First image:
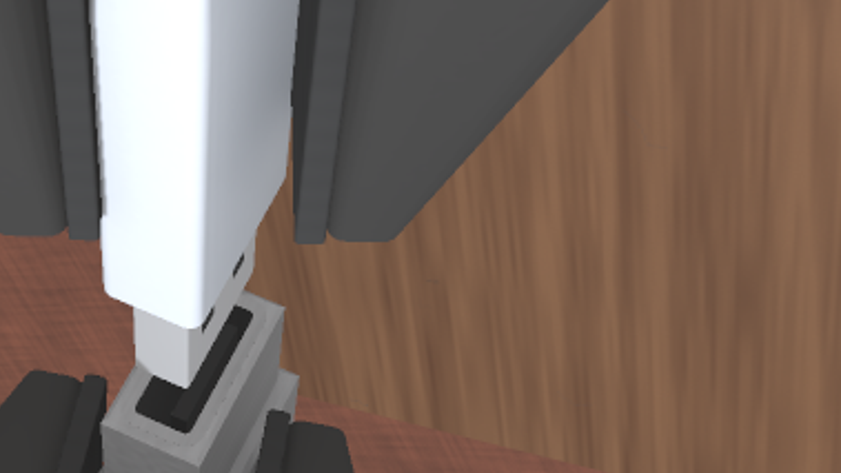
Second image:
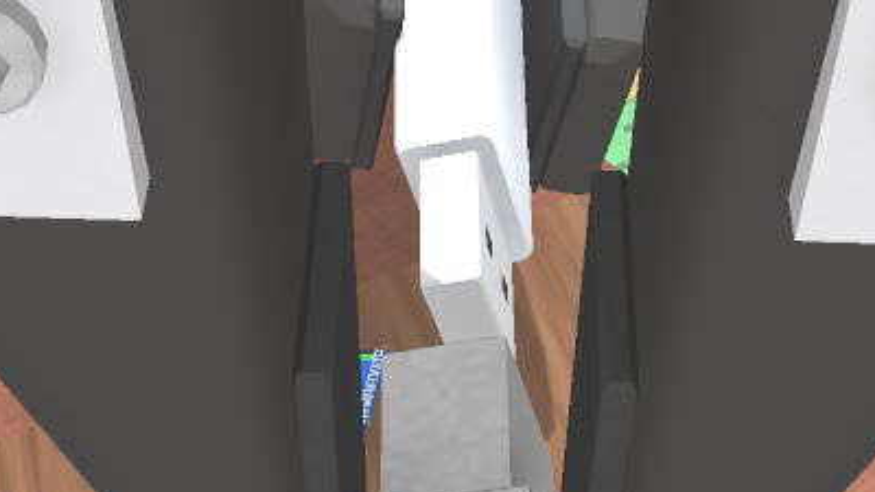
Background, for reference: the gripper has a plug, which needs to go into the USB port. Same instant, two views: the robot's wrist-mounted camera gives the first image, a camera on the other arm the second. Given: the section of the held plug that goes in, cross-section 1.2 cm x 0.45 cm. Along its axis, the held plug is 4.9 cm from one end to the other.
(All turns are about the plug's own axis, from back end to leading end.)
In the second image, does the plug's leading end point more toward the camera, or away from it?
toward
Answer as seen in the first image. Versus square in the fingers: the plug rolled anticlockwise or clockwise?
clockwise
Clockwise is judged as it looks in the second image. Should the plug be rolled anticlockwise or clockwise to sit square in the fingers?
clockwise
